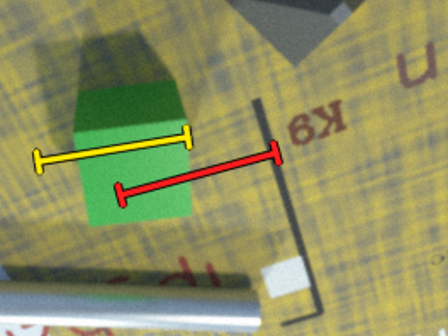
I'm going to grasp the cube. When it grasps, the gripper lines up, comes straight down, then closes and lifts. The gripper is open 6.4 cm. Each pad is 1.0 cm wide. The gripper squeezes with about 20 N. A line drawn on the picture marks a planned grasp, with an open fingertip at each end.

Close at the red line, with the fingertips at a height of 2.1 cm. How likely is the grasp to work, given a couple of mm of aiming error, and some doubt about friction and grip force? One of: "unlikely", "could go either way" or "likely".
unlikely
